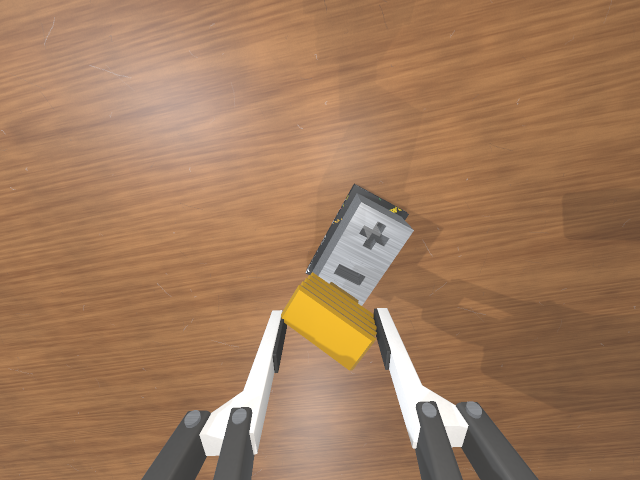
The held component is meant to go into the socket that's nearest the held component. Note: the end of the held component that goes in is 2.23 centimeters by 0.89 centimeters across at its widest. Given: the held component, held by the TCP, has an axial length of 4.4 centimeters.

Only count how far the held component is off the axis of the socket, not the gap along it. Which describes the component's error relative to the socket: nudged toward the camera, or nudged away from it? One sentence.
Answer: It's nudged away from the camera.
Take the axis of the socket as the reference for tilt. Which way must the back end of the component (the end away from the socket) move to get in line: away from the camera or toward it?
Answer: Away from the camera
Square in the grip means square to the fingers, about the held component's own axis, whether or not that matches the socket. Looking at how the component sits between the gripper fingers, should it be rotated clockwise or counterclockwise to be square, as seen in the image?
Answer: Counterclockwise
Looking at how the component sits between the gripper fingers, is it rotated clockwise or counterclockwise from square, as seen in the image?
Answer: Clockwise
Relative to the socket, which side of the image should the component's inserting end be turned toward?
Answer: Left
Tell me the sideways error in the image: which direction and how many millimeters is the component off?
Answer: Left, 6.7 mm
